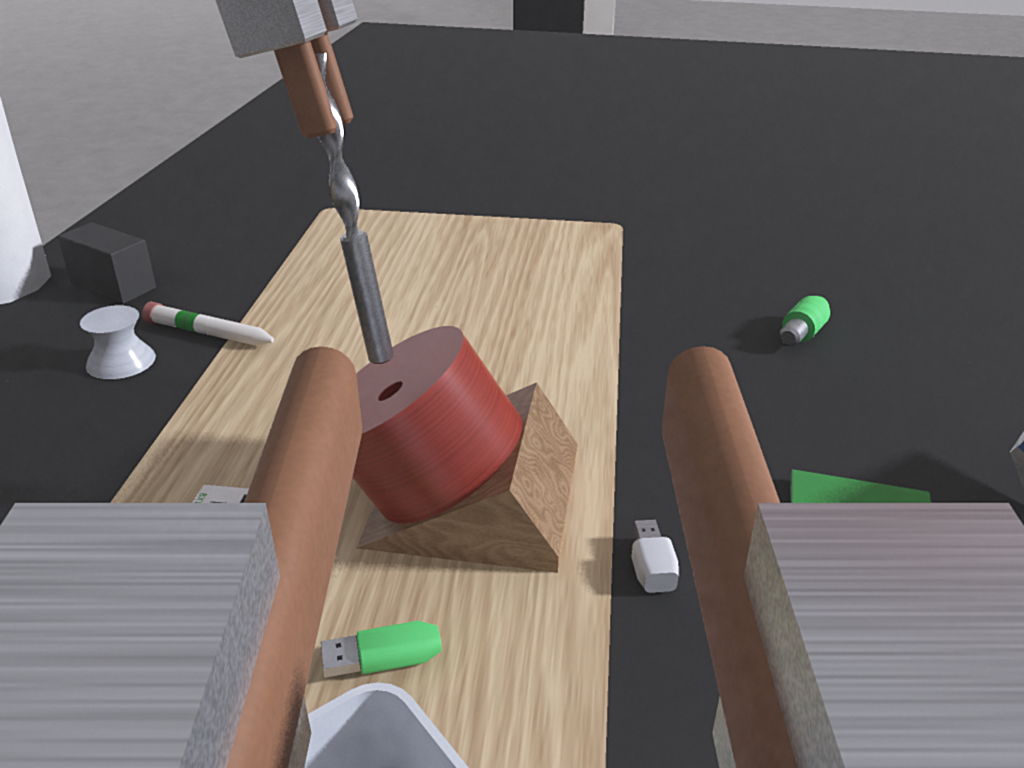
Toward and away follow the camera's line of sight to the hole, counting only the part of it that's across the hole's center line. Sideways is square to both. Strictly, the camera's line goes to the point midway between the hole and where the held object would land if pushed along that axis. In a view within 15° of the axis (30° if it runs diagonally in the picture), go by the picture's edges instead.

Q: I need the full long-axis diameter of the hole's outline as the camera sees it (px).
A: 29

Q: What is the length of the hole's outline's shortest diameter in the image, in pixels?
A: 10

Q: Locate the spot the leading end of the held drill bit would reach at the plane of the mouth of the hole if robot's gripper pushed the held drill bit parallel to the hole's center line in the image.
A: (399, 383)

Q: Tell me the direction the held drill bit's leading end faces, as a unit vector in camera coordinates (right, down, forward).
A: [0.14, 0.88, 0.45]

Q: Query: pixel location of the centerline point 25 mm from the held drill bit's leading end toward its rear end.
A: (367, 296)

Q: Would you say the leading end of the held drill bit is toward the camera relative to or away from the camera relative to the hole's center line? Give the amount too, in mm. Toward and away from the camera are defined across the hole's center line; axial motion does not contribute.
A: 0.7 mm away

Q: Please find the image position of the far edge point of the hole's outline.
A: (387, 387)

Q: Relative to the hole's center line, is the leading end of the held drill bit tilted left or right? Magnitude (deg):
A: 22° left

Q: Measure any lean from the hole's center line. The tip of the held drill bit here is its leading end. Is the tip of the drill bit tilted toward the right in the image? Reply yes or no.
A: no

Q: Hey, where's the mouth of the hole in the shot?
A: (390, 391)

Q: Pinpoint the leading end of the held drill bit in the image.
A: (381, 359)

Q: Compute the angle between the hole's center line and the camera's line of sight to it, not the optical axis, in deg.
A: 70

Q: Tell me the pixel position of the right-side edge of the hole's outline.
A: (401, 382)

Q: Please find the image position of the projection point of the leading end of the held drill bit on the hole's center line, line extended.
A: (372, 367)

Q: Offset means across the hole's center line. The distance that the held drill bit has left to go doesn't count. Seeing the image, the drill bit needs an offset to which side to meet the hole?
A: The left

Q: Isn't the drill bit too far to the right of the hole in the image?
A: Yes
